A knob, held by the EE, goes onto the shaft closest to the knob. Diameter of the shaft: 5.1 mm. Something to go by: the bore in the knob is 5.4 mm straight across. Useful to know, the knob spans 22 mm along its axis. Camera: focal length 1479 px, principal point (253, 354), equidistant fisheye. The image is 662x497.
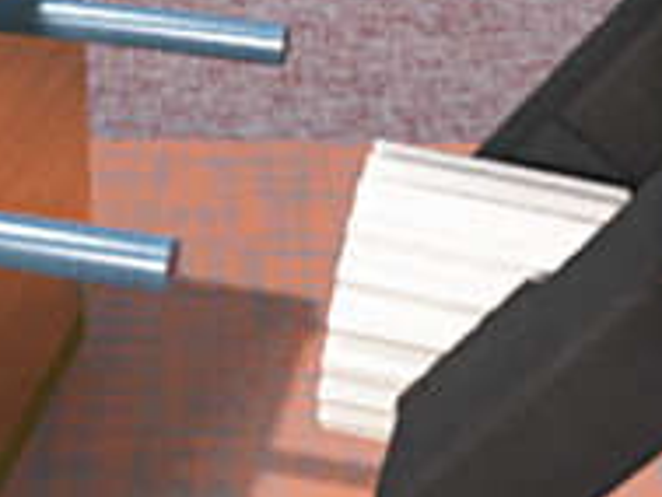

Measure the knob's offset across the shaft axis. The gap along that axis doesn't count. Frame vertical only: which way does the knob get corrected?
Toward the bottom
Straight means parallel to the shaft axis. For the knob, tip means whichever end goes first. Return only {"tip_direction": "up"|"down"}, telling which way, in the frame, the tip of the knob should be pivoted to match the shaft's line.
{"tip_direction": "down"}
